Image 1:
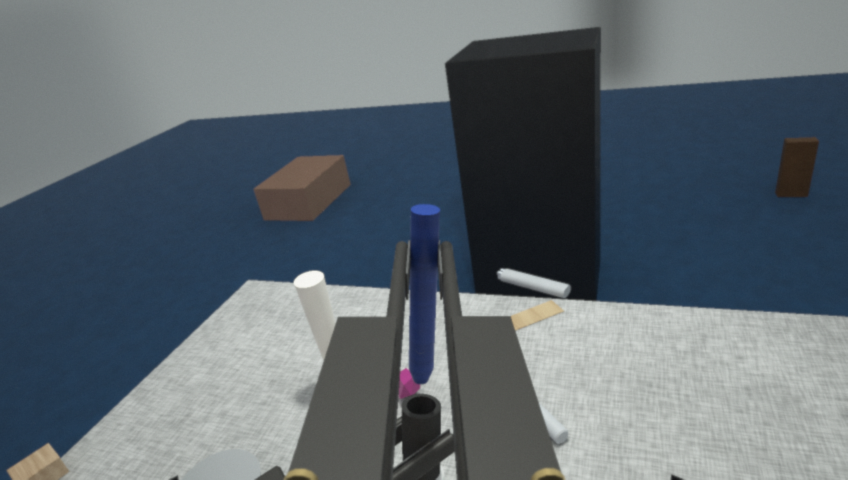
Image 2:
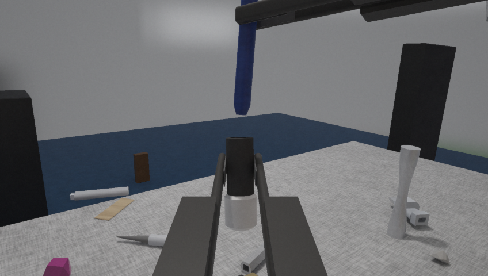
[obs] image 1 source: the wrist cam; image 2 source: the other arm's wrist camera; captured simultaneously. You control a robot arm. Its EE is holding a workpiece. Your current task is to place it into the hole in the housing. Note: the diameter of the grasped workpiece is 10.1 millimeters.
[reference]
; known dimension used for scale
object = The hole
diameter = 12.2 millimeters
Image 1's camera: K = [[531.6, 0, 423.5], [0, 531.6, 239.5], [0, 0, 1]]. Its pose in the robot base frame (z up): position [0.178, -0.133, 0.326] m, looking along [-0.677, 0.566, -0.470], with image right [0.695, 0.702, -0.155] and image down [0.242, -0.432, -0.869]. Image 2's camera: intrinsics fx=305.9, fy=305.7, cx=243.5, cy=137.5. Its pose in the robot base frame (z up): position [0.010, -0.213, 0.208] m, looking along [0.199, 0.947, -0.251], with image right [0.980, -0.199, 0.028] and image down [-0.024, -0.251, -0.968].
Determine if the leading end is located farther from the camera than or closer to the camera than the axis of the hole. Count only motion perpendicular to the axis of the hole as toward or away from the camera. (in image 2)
closer
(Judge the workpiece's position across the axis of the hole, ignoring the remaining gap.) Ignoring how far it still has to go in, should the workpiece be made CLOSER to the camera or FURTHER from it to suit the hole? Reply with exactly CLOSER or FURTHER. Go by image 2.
FURTHER
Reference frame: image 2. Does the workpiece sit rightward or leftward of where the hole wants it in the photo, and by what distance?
Rightward, 1.2 mm
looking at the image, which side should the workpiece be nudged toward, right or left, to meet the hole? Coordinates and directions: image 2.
left
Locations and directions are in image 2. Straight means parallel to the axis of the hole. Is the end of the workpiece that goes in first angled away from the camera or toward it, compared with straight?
away
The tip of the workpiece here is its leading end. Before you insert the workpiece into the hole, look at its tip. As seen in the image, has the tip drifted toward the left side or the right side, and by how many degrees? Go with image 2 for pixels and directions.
The left side, 5 degrees
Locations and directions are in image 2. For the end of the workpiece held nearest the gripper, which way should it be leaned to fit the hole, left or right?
left
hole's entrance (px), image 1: (421, 405)
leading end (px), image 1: (420, 379)
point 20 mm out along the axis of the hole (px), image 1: (421, 363)
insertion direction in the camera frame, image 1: [0.00, 0.94, 0.34]
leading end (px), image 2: (241, 115)
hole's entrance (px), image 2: (239, 137)
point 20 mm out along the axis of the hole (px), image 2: (239, 104)
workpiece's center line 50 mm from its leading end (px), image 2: (247, 29)
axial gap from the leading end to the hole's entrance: 13.5 mm
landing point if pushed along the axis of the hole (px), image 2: (241, 137)
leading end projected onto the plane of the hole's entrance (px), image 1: (420, 407)
